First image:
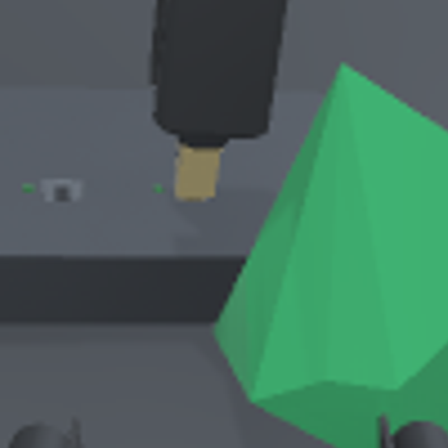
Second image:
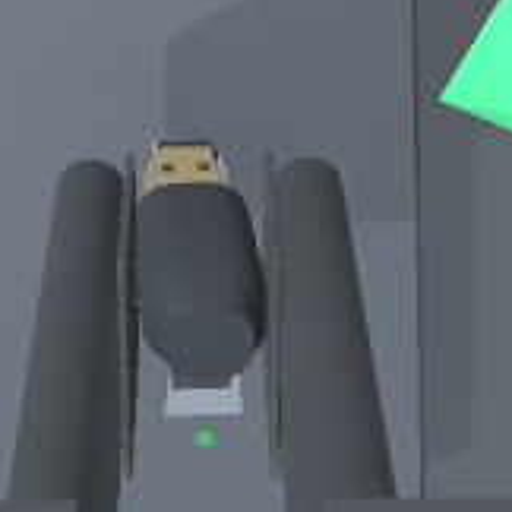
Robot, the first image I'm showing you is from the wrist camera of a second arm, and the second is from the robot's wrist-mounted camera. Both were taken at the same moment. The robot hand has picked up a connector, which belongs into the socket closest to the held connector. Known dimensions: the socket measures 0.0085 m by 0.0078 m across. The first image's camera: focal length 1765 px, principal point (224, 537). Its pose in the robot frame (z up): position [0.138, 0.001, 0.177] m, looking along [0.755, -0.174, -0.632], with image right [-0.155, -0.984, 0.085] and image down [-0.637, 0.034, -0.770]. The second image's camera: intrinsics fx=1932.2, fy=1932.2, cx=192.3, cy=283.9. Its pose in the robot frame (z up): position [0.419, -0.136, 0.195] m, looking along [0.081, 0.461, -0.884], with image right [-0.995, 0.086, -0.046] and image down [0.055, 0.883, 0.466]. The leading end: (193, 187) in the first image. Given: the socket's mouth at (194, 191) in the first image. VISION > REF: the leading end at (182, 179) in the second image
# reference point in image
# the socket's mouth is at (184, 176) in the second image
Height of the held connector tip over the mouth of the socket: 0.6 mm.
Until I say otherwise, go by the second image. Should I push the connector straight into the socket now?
Not yet. Tilt the connector's back end 6 degrees to the left and 3 degrees away from the viewer, pivoting on its leading end. Turn it 3 degrees anticlockwise, as seen from its back end. Then push it straight in.
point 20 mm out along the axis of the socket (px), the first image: (202, 93)
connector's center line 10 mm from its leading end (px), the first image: (200, 143)
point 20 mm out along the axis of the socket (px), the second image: (173, 265)
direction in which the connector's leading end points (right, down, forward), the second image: [-0.07, -0.43, 0.90]
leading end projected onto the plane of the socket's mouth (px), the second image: (182, 176)
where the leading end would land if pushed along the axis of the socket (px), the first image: (193, 190)
